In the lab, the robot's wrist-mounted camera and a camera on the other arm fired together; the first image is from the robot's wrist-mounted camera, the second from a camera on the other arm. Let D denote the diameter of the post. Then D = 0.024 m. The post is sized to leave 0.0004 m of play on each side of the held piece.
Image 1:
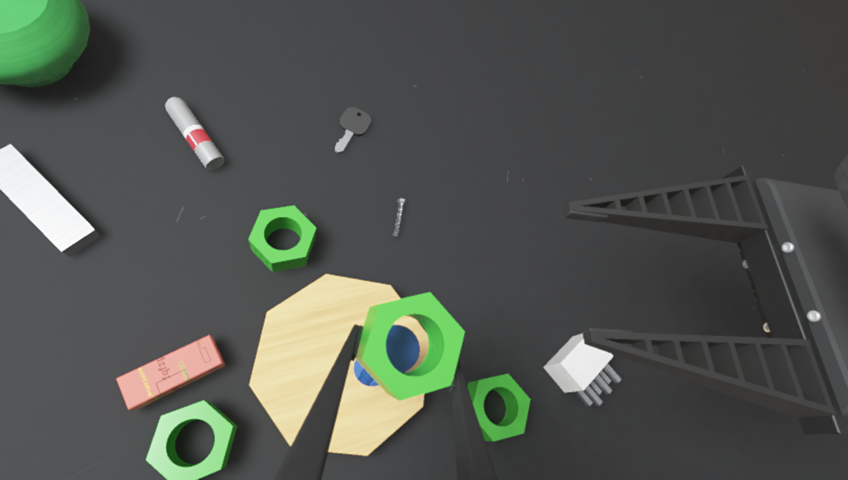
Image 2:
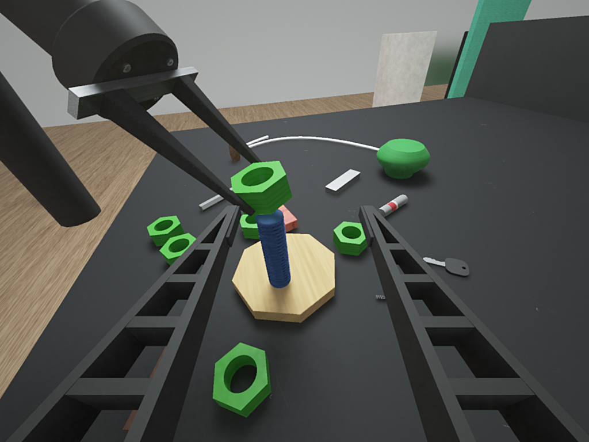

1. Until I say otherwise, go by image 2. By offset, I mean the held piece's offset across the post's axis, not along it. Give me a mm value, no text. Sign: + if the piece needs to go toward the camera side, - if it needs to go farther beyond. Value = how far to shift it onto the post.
1
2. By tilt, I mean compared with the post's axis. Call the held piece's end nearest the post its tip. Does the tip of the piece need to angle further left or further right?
Further left
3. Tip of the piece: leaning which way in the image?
Right
